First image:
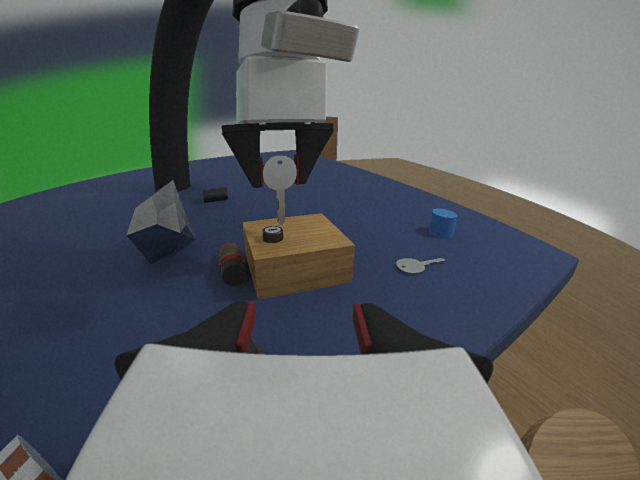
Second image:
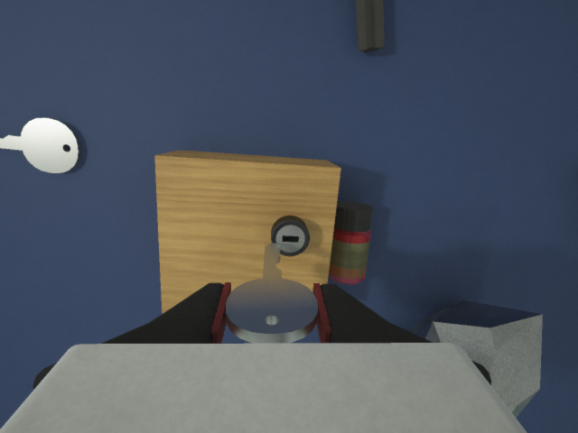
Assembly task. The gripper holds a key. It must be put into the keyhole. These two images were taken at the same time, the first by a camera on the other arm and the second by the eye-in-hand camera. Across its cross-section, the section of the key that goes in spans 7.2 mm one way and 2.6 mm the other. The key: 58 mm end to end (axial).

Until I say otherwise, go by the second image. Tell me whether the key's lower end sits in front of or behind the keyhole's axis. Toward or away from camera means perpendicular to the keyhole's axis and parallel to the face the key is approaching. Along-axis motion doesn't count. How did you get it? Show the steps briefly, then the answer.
The second image: tip at x=273, y=245, keyhole at x=290, y=238
The first image: tip at x=280, y=224, keyhole at x=272, y=229
Let g be the gap along the axis, d the offset away from the second image's camera, and s the offset to the right in the second image
s ≈ -8.1 mm
In the second image it looks 1.6 mm out along the axis: 0.35 g + 0.93 d + 0.08 s = 1.6
In the first image it looks 4.1 mm out along the axis: 0.92 g + 0.37 d - 0.14 s = 4.1
Solving: g = 2.7 mm, d = 1.4 mm
Final answer: behind

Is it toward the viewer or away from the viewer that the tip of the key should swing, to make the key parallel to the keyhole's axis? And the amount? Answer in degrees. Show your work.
Tip at x=273, y=245
50 mm back along its center line: x=271, y=319
If it were straight, that would be at x=275, y=309
The difference has a component of 9.6 px away from the viewer
At about 3.01 px/mm, that's 9.6 / 3.01 = 3.2 mm
Its back end leans asin(3.2 / 50) = 4° that way, so its tip points toward the viewer
Final answer: away, 4°

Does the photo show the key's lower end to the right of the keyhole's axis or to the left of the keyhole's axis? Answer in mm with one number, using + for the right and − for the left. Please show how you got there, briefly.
Tip at x=273, y=245, keyhole at x=290, y=238
Gap along the axis ≈ 2.7 mm
Pushed straight in, it lands at x=273, y=243
Its miss has a component of 17.8 px to the left
Scale that way ≈ 2.21 px/mm
Offset = 17.8 / 2.21 = 8.1 mm
Final answer: -8.1

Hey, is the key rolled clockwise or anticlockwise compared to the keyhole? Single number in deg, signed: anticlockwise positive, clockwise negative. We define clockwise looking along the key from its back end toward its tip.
2

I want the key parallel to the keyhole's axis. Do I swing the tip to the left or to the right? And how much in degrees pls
left, 1°

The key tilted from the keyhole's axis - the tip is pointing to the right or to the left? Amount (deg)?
right, 1°
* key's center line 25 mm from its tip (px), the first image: x=279, y=195
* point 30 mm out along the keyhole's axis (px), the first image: x=271, y=195
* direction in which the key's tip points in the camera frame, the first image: [-0.01, 0.93, 0.37]
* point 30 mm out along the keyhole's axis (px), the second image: x=295, y=267
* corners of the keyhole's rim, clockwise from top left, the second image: x=282, y=235, x=299, y=236, x=298, y=242, x=282, y=241
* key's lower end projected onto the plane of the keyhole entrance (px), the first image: x=280, y=227

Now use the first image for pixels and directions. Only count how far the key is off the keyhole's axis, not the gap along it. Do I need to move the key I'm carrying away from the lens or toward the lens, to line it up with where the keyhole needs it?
I need to move it toward the lens.

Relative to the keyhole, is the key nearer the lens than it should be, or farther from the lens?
Farther

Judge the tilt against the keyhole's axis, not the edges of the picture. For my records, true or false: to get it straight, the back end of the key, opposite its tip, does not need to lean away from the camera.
True

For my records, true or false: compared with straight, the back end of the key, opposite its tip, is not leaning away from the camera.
False
